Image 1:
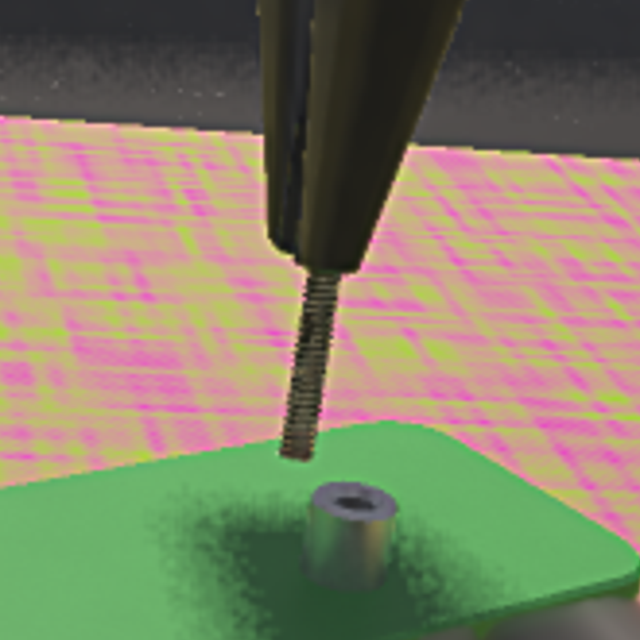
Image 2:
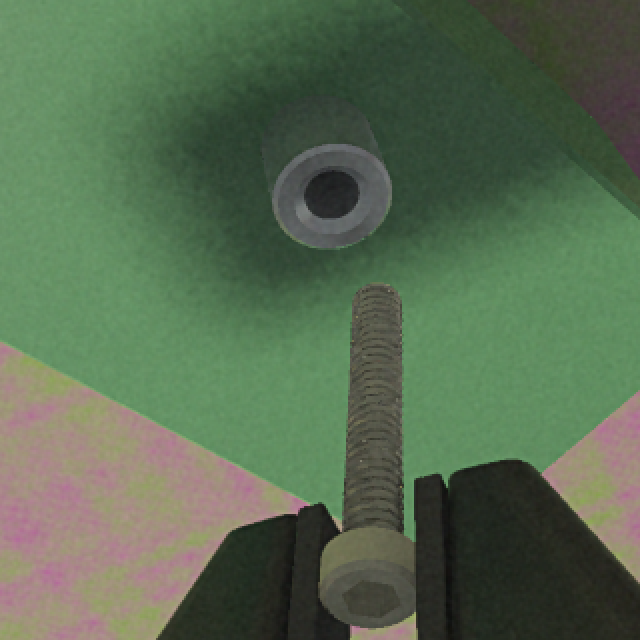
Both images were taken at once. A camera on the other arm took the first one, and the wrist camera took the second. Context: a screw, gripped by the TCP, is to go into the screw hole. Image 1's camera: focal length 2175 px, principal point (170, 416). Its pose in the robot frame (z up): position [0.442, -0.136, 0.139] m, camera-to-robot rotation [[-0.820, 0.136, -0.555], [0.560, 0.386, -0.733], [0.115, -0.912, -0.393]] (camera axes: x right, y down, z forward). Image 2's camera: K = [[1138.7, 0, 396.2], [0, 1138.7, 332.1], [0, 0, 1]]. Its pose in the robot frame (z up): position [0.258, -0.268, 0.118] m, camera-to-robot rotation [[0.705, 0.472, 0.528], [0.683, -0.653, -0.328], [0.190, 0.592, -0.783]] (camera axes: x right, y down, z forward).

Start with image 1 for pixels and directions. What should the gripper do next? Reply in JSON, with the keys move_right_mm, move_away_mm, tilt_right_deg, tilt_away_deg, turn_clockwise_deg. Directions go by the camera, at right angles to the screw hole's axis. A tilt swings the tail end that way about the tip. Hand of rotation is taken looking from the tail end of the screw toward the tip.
{"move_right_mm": 7.0, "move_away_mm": 2.1, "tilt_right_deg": 0, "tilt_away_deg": -11, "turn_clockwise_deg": 0}
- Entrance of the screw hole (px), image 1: (355, 498)
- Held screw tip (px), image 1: (295, 457)
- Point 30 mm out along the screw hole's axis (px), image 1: (398, 237)
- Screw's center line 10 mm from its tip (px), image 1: (310, 366)
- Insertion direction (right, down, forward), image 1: [-0.11, 0.91, 0.39]
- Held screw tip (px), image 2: (377, 301)
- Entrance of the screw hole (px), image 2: (333, 200)
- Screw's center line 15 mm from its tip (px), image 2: (374, 430)
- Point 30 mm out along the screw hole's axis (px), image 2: (410, 461)
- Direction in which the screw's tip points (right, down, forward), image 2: [0.00, -0.61, 0.79]
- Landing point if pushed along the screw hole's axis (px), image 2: (367, 269)
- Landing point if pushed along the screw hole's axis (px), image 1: (289, 496)
